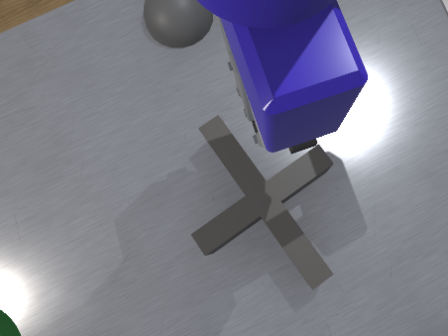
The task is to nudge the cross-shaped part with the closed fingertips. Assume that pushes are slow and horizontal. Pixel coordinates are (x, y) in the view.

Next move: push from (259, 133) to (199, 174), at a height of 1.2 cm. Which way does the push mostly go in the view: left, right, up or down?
left

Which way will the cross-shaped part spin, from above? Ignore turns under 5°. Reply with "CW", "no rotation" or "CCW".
CCW
